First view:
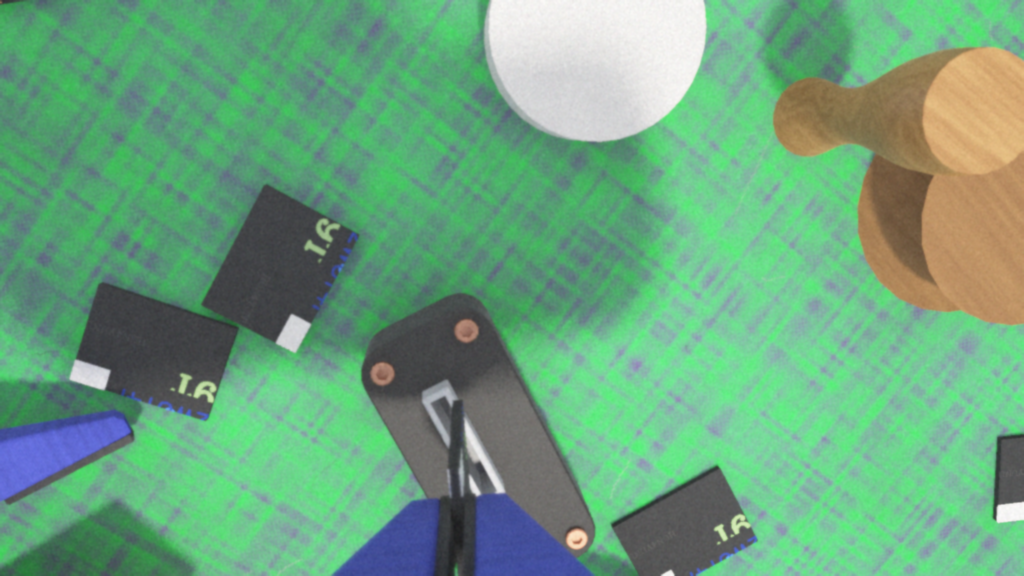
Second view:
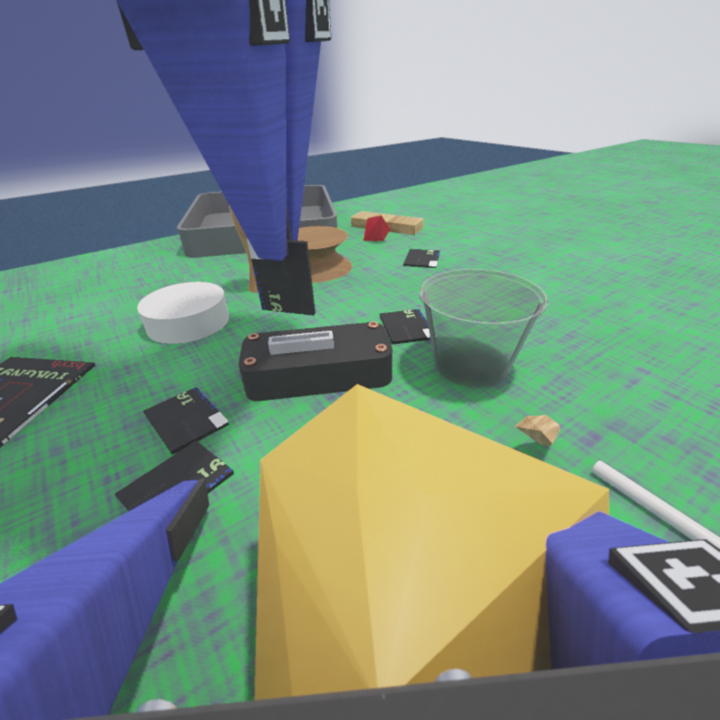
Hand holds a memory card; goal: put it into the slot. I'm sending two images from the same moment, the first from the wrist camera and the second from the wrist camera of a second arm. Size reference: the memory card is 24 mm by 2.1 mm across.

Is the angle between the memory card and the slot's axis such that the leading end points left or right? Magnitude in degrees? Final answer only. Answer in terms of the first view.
3° right

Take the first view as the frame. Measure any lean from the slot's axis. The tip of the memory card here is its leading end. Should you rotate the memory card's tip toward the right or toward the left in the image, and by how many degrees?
Toward the left, 3°

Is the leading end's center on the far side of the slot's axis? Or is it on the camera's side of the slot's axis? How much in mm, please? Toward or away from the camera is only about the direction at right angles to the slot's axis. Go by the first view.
3.8 mm to the camera's side

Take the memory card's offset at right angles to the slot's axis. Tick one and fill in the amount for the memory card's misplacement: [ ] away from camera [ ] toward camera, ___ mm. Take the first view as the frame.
Toward camera, 3.8 mm

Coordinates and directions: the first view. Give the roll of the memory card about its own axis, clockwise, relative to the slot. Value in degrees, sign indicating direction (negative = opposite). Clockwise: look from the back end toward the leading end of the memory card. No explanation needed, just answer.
22

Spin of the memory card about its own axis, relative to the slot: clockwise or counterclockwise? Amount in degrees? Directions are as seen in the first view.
22° clockwise

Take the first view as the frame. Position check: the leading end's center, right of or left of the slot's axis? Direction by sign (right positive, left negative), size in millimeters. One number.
-0.5

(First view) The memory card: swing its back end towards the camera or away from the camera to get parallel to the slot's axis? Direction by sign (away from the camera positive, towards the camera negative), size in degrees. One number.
-1
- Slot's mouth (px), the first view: (464, 447)
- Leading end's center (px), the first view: (462, 454)
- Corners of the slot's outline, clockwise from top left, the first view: (430, 403), (445, 395), (497, 491), (483, 498)
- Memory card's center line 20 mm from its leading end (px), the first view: (461, 501)
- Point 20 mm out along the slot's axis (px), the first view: (468, 487)
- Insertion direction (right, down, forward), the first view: [-0.10, -0.19, 0.98]
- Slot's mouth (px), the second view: (300, 337)
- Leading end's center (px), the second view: (288, 311)
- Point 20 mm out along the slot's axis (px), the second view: (295, 296)
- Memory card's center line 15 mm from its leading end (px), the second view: (283, 280)
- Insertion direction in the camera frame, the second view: [0.03, 0.82, 0.57]
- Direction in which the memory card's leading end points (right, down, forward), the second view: [0.03, 0.79, 0.62]
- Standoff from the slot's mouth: 12.5 mm
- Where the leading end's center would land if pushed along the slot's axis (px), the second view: (292, 336)
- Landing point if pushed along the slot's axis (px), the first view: (460, 432)

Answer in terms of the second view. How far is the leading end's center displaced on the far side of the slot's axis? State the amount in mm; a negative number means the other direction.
1.1

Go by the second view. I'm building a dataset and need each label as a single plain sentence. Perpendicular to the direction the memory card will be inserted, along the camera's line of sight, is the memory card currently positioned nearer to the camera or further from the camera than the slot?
It is positioned further from the camera.
